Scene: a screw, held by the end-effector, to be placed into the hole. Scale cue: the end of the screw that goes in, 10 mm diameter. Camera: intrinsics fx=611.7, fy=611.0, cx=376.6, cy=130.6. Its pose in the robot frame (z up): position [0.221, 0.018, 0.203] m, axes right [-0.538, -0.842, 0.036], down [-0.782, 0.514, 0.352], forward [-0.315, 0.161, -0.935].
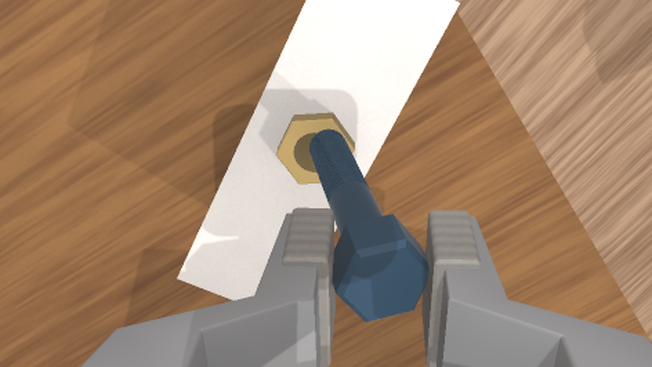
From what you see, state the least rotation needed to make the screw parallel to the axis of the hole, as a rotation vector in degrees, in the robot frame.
[-9, 8, 0]

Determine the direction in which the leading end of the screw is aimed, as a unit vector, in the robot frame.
[0.14, 0.16, -0.98]

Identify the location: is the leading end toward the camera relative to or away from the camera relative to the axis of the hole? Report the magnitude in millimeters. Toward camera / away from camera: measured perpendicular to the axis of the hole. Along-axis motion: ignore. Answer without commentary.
Toward, 3.1 mm

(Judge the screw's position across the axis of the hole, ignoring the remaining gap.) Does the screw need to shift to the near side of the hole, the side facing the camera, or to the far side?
far

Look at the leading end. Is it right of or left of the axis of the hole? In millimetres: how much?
Right, 3.0 mm

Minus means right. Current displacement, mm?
-3.0 mm

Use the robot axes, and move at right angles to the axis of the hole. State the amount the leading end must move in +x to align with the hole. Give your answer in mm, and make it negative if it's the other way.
-0.4

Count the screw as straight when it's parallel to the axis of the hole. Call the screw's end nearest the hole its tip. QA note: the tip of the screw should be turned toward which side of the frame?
Right

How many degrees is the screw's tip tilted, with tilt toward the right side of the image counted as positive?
-12°
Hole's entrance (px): (315, 152)
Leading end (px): (327, 145)
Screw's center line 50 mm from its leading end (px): (371, 247)
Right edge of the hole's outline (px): (336, 155)
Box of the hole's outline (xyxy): [293, 132, 336, 172]
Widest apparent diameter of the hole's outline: 43 px
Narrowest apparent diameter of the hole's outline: 39 px
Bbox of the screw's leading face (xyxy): [309, 128, 345, 162]
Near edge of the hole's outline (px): (317, 132)
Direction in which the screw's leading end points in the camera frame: [-0.24, -0.37, 0.90]
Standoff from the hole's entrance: 1.5 mm
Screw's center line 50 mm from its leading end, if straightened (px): (316, 244)
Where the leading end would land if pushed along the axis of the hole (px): (327, 143)
